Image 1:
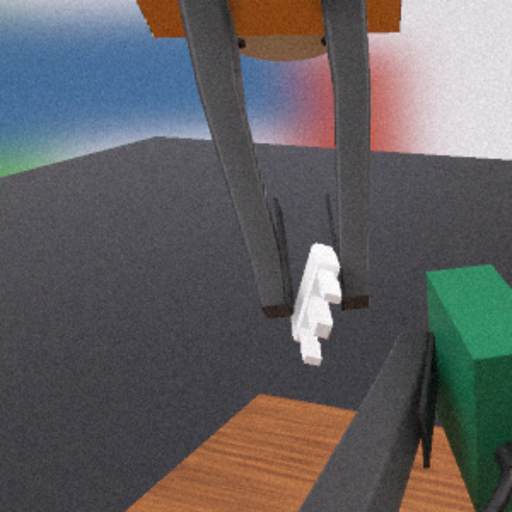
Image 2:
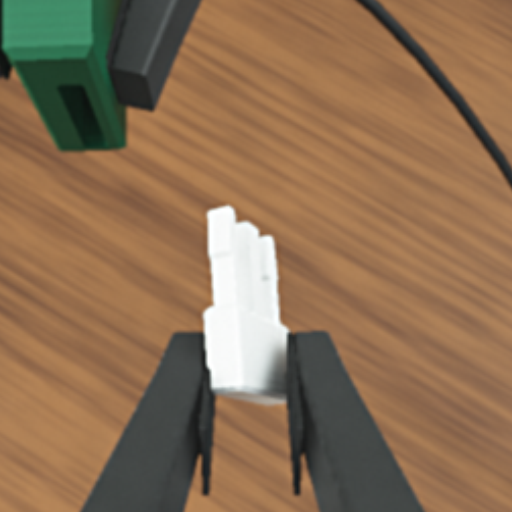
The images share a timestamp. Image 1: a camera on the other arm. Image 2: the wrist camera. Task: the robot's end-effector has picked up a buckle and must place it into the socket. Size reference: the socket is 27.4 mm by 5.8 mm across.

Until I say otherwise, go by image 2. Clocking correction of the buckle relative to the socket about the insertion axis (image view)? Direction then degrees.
CW 24.2 deg
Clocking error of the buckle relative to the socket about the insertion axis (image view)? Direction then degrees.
CCW 24.2 deg
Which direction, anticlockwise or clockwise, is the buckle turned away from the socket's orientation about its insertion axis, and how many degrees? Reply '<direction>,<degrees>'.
anticlockwise,24.2
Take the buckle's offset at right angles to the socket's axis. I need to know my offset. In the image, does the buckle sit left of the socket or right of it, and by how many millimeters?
Right of it, 34.7 mm
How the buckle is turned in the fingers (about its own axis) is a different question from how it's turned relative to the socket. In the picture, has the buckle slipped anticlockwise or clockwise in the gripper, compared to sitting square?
anticlockwise
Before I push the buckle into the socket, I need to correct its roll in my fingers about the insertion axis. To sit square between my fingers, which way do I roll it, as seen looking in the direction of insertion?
Clockwise
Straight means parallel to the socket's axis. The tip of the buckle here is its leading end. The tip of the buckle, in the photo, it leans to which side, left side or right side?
left
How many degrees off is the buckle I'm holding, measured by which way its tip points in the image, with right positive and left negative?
-2.0°
